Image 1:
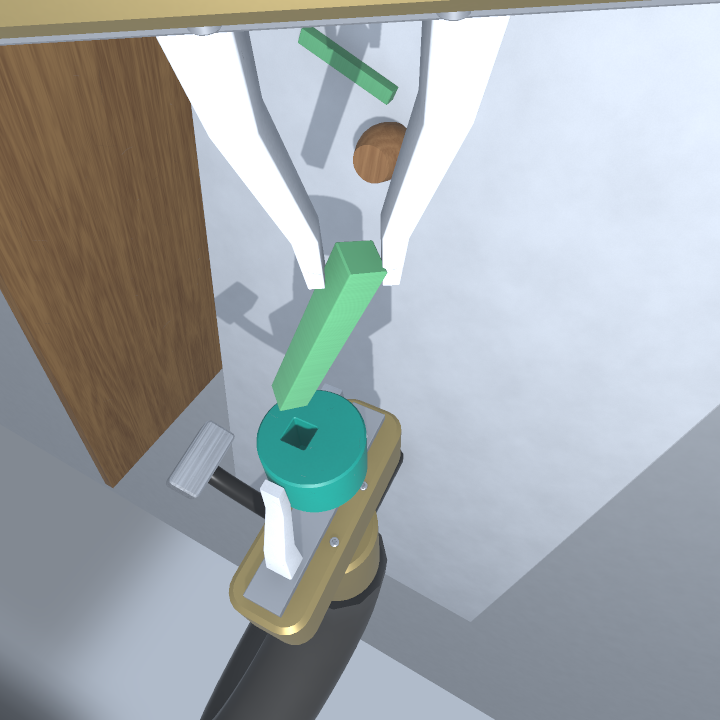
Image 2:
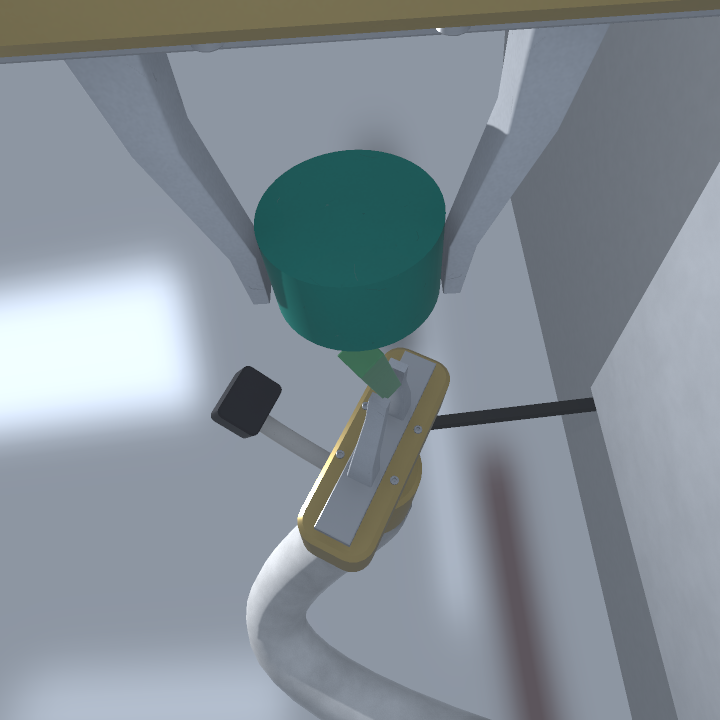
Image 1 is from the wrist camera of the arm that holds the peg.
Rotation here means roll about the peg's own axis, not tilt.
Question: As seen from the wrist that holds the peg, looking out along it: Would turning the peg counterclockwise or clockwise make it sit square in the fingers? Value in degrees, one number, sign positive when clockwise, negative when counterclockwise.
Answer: 20

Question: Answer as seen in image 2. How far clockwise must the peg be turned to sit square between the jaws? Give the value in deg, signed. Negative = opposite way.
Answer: -20

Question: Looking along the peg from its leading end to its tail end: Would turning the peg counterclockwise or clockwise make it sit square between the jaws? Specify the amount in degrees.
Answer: Counterclockwise, 20°
